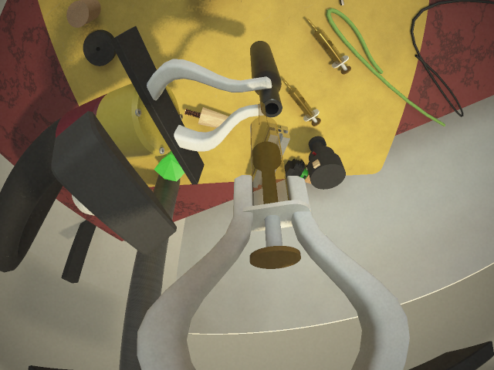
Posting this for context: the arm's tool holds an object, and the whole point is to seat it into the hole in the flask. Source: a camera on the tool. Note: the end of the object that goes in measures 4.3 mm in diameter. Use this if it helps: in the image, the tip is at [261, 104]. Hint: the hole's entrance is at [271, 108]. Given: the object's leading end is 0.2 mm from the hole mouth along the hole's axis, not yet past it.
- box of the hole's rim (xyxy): [264, 103, 278, 114]
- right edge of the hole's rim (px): [278, 108]
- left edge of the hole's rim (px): [264, 109]
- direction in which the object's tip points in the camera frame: [-0.01, -0.77, 0.63]
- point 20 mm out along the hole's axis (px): [275, 129]
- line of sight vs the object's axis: 31°
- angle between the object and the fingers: 1°
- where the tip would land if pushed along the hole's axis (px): [261, 104]
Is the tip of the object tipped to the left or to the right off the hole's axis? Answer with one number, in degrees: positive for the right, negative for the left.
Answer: 0
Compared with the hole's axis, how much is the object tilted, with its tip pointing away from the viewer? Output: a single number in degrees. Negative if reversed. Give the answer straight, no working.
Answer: -1
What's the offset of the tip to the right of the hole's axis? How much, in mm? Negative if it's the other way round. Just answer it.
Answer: -5
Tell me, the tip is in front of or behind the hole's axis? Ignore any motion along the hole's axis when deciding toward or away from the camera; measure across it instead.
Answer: in front
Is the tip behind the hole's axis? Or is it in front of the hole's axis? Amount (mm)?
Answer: 4 mm in front
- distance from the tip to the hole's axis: 7 mm
